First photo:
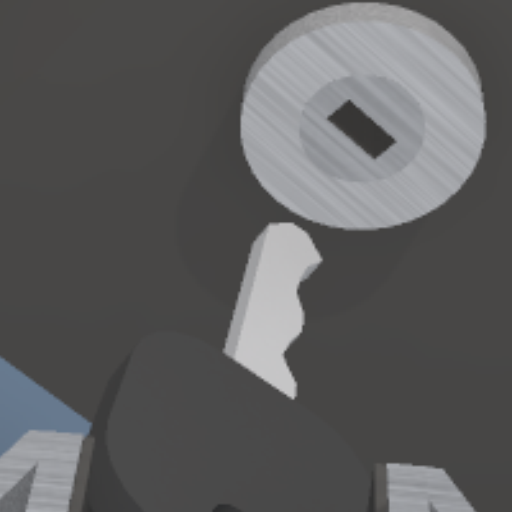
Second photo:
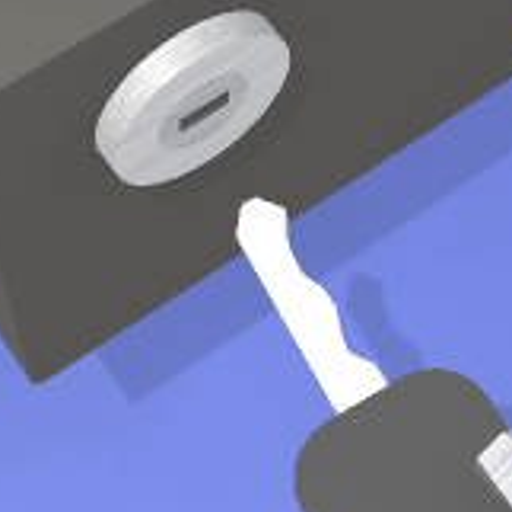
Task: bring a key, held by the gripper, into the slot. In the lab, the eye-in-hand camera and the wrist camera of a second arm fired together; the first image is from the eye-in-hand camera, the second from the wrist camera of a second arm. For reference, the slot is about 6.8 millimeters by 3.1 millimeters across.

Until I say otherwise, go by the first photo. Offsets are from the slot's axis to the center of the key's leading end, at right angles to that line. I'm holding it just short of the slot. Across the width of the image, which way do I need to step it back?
To the right.
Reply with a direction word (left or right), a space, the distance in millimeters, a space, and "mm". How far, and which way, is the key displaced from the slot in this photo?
left 6.6 mm
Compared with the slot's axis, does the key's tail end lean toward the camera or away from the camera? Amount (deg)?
Toward, 6°
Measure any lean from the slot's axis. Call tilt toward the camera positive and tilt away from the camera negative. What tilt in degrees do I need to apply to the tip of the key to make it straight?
+6°
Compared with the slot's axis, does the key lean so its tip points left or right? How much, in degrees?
Right, 5°
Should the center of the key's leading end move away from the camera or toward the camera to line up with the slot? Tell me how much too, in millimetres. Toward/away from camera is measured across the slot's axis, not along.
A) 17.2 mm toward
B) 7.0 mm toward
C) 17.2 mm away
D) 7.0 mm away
B
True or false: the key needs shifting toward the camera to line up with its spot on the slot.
True
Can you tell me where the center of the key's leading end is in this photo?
[291, 236]
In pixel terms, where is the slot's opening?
[361, 129]
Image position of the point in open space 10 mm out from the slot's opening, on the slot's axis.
[362, 184]
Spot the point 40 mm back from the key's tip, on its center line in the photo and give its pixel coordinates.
[232, 490]
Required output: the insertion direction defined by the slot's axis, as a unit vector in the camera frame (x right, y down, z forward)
[0.11, -0.57, 0.82]
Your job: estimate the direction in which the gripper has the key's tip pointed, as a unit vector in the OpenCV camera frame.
[0.19, -0.48, 0.86]
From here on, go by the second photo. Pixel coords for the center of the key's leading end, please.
[250, 205]
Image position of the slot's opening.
[203, 111]
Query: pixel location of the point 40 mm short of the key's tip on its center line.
[423, 503]
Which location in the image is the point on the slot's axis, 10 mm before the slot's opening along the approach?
[254, 176]
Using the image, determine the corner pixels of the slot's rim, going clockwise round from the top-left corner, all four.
[178, 120], [228, 89], [228, 103], [179, 133]
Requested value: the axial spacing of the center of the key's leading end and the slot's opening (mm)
8.6 mm
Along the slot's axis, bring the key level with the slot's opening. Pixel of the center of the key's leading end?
[207, 151]
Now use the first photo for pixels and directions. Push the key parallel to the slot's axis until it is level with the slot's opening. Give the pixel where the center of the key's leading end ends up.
[293, 188]
